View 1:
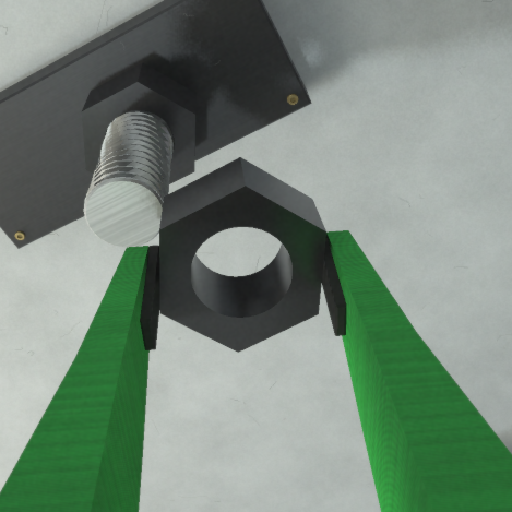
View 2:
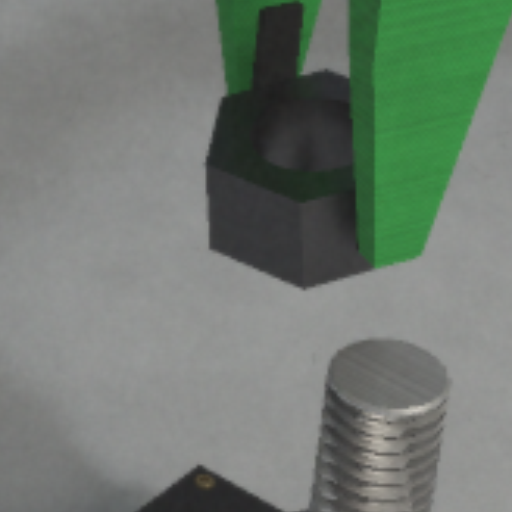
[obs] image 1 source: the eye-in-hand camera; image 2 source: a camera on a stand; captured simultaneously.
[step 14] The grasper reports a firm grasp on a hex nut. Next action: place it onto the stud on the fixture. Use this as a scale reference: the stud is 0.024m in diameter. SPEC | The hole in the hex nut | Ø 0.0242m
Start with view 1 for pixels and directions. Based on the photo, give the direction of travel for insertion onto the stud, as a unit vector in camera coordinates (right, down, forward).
[-0.03, -0.49, 0.87]
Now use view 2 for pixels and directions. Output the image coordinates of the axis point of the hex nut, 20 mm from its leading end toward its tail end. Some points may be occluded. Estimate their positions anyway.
x=314, y=135
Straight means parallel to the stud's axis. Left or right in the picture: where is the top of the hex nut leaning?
Left
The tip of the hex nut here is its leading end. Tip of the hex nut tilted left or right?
Right
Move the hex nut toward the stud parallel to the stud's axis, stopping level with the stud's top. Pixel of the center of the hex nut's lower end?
x=308, y=282
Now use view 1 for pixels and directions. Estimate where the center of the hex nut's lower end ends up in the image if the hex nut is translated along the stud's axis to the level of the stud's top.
x=234, y=207
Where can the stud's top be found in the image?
x=124, y=214
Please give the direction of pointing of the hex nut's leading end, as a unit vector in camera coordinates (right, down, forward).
[-0.04, -0.38, 0.93]
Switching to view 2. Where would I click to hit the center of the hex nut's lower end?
x=316, y=220
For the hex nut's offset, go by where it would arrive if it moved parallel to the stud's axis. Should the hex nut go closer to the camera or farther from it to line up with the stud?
Closer
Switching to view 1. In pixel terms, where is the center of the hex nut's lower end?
x=237, y=236
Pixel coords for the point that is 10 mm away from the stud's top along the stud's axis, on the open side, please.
x=120, y=234
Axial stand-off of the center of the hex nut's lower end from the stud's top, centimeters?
1.5 cm
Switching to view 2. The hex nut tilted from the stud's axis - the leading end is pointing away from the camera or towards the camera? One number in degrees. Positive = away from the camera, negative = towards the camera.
3
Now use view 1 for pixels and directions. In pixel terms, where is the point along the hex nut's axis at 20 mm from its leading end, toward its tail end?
x=241, y=272
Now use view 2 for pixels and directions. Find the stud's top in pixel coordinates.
x=389, y=373
